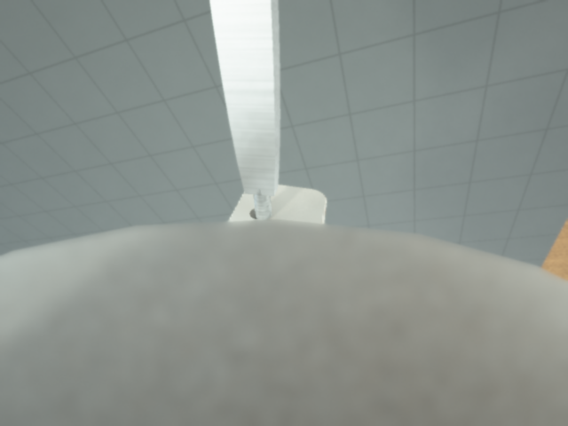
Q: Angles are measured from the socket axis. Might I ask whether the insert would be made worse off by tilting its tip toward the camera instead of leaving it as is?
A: Yes

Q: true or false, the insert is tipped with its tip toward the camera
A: true

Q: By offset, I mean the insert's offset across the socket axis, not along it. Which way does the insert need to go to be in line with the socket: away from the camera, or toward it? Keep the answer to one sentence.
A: It needs to go away from the camera.

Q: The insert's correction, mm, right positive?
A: -1.1 mm
